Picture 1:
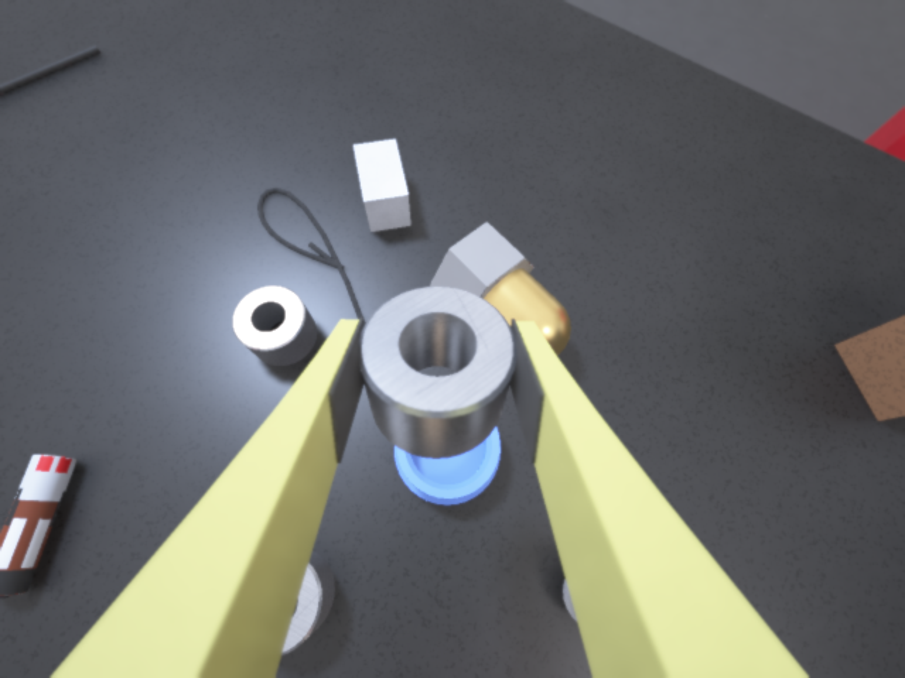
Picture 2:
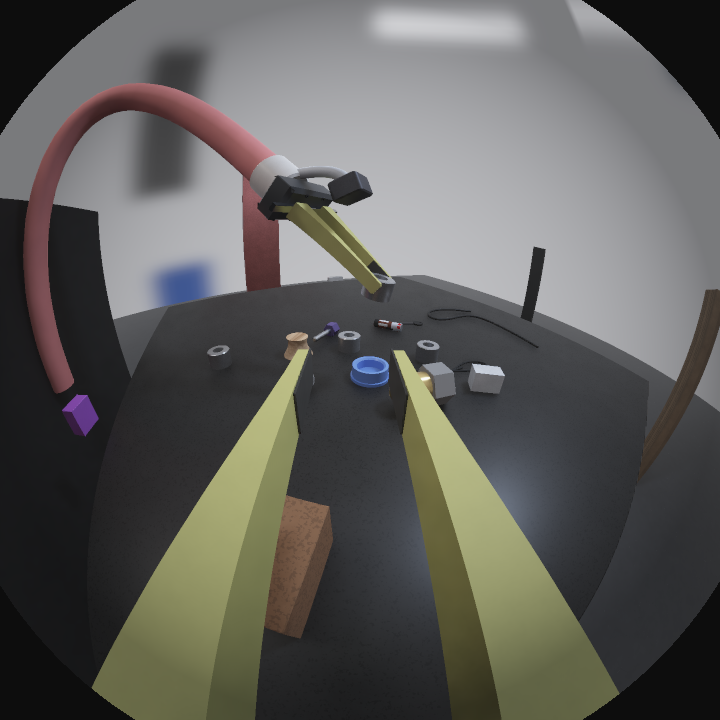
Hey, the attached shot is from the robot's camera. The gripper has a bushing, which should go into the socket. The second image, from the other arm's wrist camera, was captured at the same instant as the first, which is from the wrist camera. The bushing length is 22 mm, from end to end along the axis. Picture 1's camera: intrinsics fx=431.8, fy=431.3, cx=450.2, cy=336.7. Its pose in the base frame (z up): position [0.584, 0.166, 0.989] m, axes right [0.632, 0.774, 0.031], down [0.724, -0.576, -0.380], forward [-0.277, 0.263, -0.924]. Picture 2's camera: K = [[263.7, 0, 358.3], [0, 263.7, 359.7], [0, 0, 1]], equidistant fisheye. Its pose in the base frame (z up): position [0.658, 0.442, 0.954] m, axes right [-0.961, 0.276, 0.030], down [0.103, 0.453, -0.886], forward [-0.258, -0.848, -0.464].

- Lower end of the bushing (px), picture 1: (437, 394)
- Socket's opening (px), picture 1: (448, 443)
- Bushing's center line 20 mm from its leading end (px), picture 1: (437, 347)
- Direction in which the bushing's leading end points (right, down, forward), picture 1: [-0.03, 0.58, 0.81]
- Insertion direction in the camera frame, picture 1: [-0.03, 0.38, 0.92]
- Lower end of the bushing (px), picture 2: (375, 296)
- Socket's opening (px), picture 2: (370, 364)
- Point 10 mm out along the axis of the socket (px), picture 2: (371, 357)
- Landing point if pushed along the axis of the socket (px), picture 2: (371, 362)
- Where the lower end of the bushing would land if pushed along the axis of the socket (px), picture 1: (436, 444)
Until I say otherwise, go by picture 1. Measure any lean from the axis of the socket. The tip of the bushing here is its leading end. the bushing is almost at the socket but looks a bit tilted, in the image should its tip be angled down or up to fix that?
its tip should be angled up.
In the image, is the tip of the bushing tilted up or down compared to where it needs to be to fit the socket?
down
